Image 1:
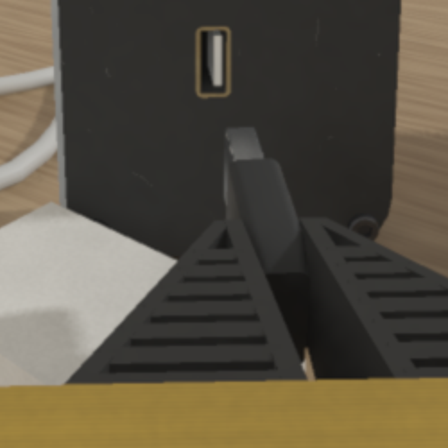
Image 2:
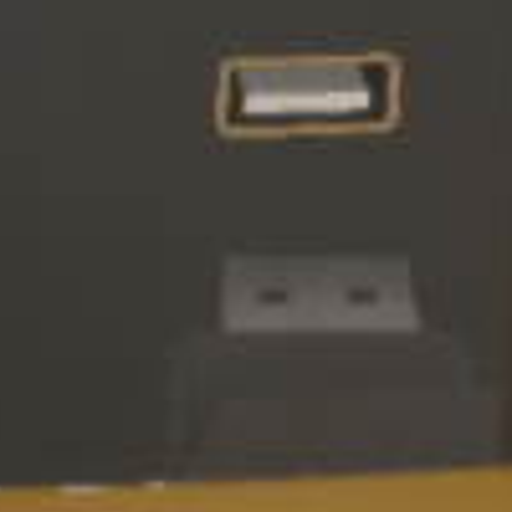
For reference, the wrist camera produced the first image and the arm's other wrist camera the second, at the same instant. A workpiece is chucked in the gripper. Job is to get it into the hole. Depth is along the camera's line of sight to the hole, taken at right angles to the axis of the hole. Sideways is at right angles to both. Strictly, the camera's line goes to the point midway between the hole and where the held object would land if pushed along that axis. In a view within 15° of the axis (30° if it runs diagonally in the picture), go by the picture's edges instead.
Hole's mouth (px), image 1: x=213, y=62
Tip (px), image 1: x=238, y=160
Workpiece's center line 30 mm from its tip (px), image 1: x=276, y=297
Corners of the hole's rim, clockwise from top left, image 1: x=199, y=30, x=227, y=29, x=226, y=93, x=199, y=94
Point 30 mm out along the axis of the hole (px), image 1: x=235, y=131
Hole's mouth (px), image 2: x=308, y=95
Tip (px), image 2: x=313, y=286
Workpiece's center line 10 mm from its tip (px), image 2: x=318, y=363
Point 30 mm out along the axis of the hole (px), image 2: x=374, y=269
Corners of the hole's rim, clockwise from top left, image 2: x=227, y=66, x=391, y=61, x=388, y=123, x=225, y=128
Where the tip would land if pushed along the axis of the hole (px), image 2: x=253, y=99
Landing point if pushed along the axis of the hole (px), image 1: x=214, y=83
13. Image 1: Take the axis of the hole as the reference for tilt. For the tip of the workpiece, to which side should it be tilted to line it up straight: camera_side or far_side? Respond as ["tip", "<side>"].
["tip", "far_side"]
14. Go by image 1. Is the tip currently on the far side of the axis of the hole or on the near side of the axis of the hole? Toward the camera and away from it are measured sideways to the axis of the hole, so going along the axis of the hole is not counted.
Far side
